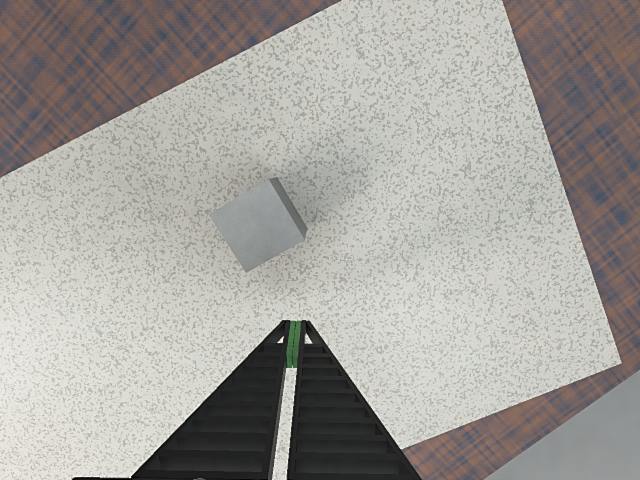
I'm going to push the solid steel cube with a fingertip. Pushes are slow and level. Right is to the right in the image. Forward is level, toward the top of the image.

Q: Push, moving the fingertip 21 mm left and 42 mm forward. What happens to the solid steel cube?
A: It slides, and turns clockwise by about 40° (seen from above).

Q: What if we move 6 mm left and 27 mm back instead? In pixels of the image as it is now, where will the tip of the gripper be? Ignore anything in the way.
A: [283, 381]

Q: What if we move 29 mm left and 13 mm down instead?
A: [237, 313]

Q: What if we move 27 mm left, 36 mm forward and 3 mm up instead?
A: [226, 244]

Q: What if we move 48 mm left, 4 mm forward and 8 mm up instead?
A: [176, 326]
